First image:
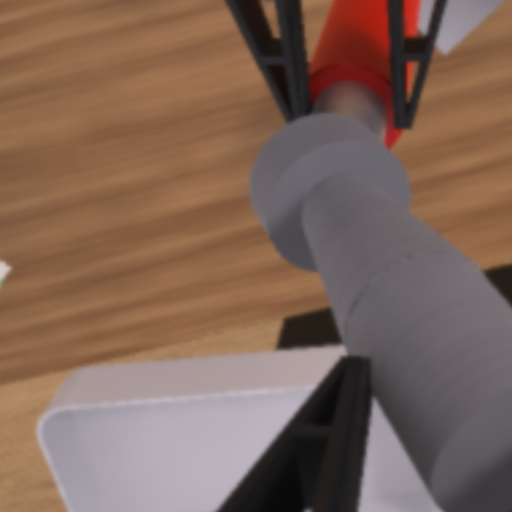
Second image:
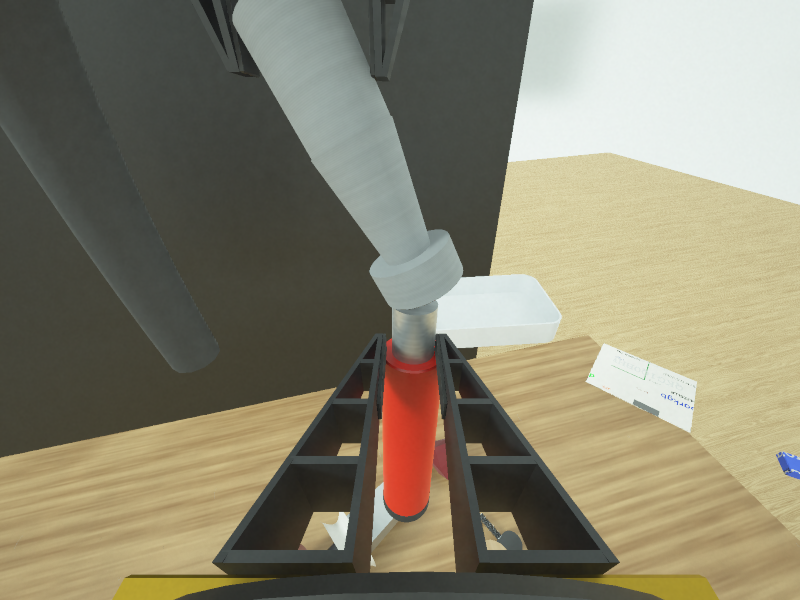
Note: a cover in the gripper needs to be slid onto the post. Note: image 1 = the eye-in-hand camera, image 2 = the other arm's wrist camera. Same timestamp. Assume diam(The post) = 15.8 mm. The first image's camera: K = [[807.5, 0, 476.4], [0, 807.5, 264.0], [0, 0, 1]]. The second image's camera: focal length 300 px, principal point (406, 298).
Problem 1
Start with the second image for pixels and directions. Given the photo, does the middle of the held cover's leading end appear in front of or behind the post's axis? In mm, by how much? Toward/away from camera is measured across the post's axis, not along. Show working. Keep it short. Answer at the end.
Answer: The second image: leading end at (424, 283), post at (415, 303)
The first image: leading end at (319, 179), post at (339, 162)
Let g be the gap along the axis, d the offset away from the second image's camera, and s the offset to the right in the second image
s ≈ 2.6 mm
In the second image it looks 6.5 mm out along the axis: 0.88 g + 0.48 d - 0.01 s = 6.5
In the first image it looks 4.0 mm out along the axis: 0.54 g + 0.82 d + 0.2 s = 4.0
Solving: g = 8.0 mm, d = -1.0 mm
=> in front, 1.0 mm
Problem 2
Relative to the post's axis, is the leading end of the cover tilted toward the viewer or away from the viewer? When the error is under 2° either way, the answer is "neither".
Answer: away
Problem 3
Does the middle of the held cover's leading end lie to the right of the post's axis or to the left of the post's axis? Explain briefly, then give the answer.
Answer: Leading end at (424, 283), post at (415, 303)
Gap along the axis ≈ 8.0 mm
Pushed straight on, it lands at (422, 305)
Its miss has a component of 7.7 px to the right
Scale that way ≈ 2.95 px/mm
Offset = 7.7 / 2.95 = 2.6 mm
=> right
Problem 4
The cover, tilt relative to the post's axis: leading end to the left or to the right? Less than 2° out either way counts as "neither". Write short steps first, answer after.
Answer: Leading end at (424, 283)
50 mm back along its center line: (343, 123)
If it were straight, that would be at (435, 100)
The difference has a component of 90.3 px to the left
At about 4.0 px/mm, that's 90.3 / 4.0 = 22.6 mm
Its tail end leans asin(22.6 / 50) = 27° that way, so its leading end points to the right
=> right
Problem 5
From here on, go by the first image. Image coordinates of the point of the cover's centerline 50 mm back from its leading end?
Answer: (430, 334)
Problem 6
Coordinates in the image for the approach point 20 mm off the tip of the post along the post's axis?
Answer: (325, 220)
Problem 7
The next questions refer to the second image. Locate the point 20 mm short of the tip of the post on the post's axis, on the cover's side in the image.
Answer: (417, 247)
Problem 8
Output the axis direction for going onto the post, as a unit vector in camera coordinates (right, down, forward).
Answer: [-0.03, 0.88, 0.47]
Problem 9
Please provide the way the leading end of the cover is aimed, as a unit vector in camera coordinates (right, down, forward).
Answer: [0.43, 0.78, 0.45]
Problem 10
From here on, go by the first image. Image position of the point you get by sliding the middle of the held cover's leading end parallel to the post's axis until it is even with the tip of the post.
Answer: (325, 157)
